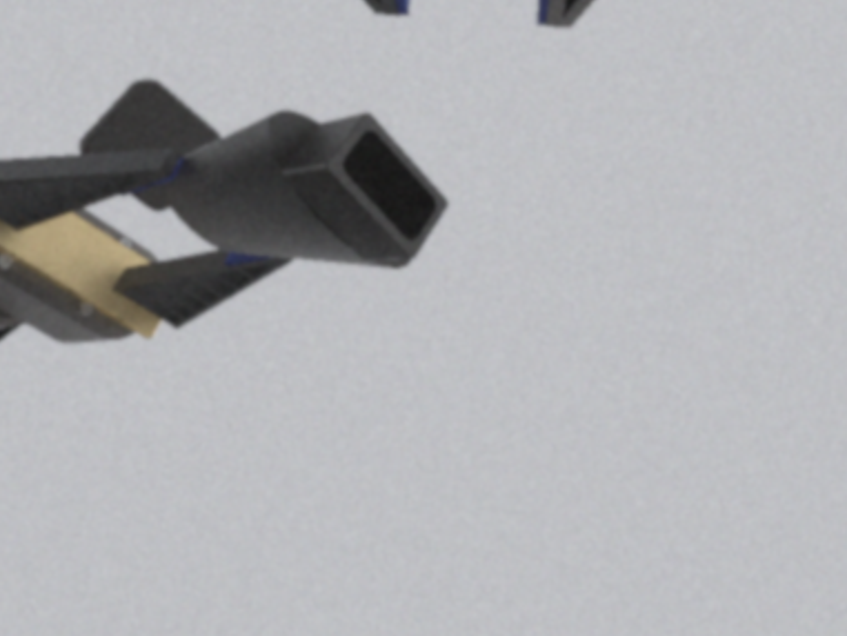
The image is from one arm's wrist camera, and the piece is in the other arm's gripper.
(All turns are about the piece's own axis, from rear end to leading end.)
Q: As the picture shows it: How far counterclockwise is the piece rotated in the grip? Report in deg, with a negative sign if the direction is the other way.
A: -9
